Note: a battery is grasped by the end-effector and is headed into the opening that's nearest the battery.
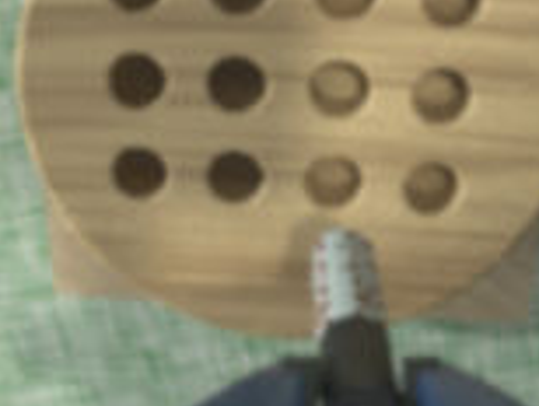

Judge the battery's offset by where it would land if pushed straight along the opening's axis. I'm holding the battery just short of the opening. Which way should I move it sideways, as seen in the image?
Left.
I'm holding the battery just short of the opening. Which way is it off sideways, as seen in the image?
Right.
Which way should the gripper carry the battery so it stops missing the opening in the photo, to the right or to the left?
It should carry it to the left.
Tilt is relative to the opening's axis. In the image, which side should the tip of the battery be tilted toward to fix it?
Right
